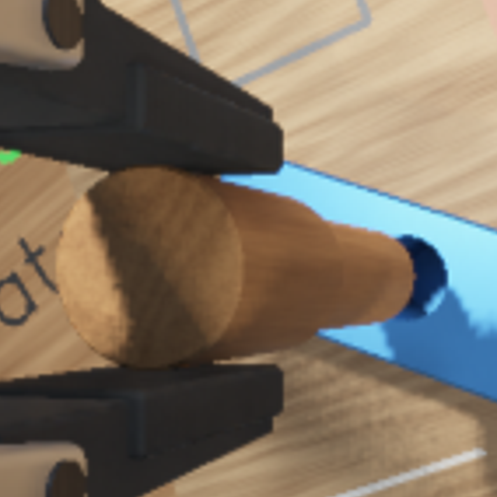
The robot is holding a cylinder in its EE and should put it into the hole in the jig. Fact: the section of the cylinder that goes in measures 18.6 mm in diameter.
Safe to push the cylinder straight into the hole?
Yes. It's lined up and straight, so guide it straight in.
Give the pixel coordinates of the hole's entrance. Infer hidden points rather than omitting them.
(405, 278)
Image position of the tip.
(367, 277)
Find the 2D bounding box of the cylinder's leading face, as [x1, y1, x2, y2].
[322, 229, 413, 324]
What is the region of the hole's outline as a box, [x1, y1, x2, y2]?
[364, 235, 447, 321]
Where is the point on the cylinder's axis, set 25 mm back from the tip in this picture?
(326, 275)
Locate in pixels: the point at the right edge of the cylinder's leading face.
(414, 276)
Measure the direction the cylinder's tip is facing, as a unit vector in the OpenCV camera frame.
[0.27, -0.03, 0.96]
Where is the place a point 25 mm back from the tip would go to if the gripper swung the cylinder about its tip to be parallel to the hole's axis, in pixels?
(325, 274)
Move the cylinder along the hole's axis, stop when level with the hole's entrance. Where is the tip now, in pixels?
(405, 279)
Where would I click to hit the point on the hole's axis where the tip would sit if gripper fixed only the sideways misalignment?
(367, 275)
